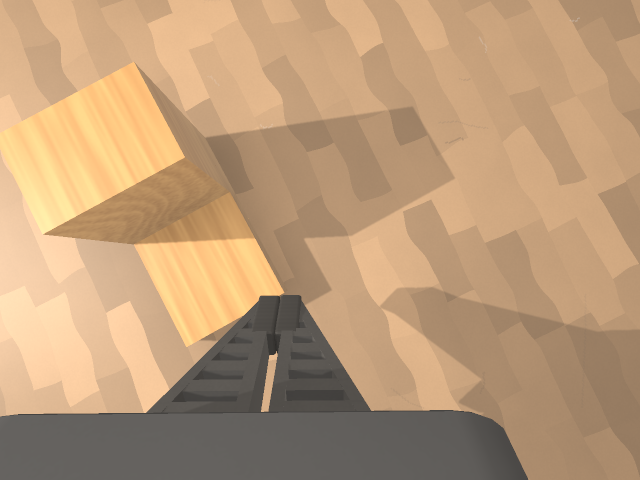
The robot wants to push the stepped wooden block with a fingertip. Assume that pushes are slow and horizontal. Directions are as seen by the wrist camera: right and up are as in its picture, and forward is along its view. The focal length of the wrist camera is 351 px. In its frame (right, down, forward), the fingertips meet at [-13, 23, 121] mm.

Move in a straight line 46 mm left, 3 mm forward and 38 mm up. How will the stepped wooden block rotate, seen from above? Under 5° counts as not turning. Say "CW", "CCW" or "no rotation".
no rotation
